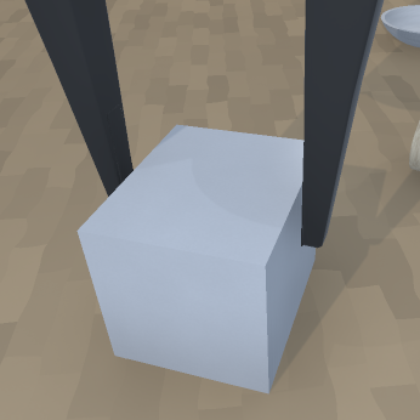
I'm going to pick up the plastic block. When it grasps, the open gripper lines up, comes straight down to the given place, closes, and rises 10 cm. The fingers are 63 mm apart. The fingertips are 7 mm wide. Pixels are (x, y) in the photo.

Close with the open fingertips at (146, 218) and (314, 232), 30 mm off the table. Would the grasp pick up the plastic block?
Yes.
